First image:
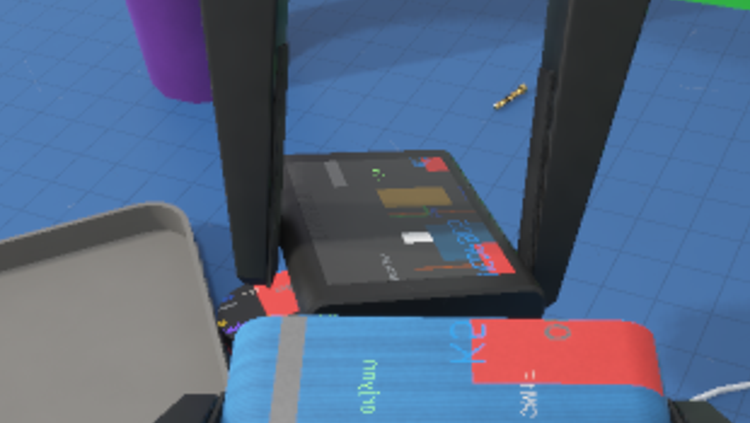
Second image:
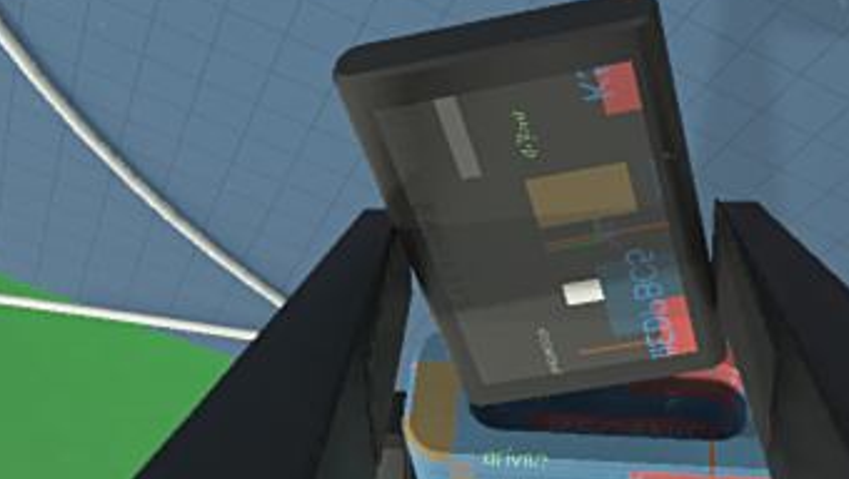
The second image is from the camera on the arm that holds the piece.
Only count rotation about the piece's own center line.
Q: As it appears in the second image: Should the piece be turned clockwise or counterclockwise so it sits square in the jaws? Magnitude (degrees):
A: counterclockwise, 2°

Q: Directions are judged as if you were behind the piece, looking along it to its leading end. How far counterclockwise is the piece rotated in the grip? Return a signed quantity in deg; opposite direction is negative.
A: -2
